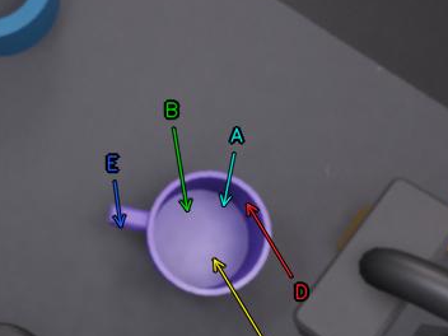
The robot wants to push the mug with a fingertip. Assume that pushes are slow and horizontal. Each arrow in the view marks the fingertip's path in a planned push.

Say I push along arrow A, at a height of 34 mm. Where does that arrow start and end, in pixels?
From (234, 153) to (223, 205)

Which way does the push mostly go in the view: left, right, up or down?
down

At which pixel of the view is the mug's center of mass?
(195, 234)

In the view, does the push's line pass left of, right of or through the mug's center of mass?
Right of it

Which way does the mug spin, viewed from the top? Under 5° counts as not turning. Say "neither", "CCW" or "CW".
CW
